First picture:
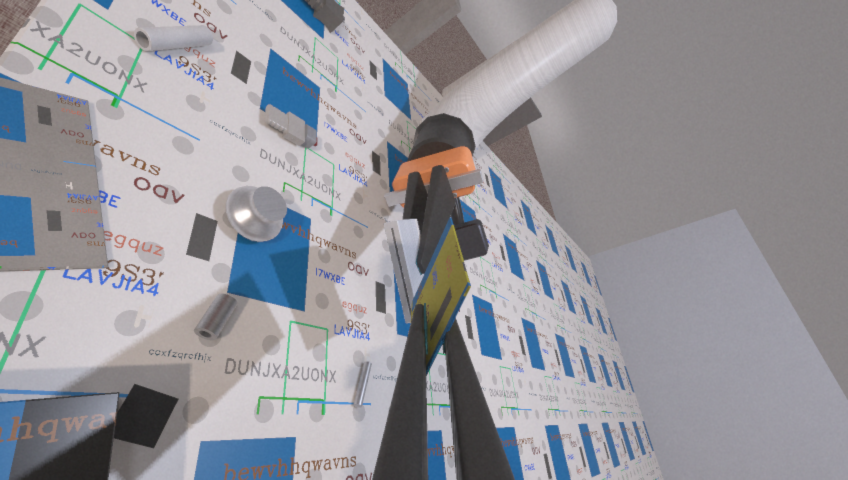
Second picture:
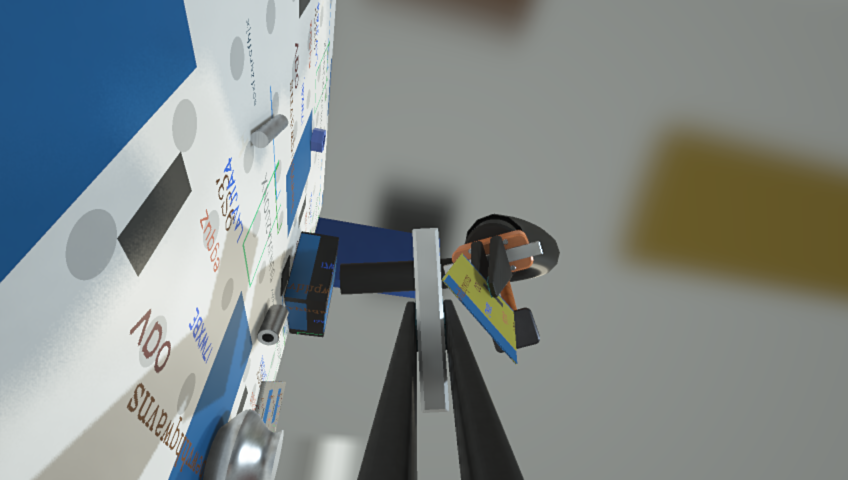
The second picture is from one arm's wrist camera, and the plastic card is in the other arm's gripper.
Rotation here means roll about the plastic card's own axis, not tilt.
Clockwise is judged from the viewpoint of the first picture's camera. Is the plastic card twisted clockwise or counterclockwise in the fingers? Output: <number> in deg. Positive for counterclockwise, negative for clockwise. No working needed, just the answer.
-26

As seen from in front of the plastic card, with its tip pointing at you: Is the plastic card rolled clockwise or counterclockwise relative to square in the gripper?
Counterclockwise

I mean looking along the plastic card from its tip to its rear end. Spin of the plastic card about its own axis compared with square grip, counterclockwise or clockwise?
Counterclockwise

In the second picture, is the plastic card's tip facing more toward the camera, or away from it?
Toward
